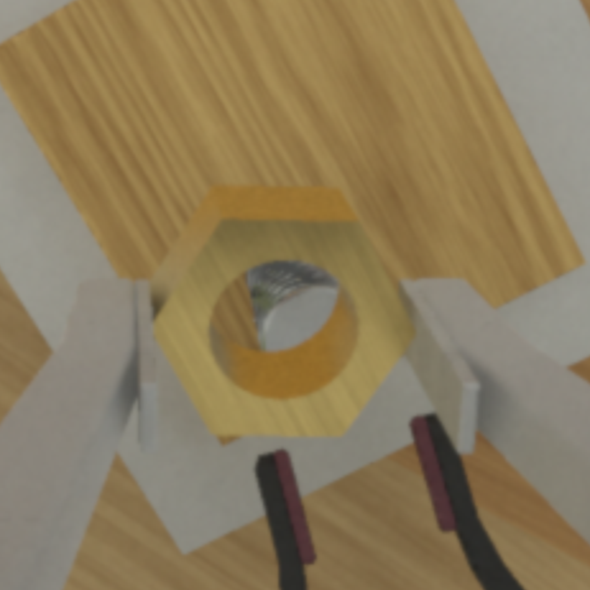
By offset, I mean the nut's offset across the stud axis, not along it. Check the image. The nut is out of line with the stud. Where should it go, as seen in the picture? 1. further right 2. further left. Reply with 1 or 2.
1

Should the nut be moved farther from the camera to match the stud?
Yes
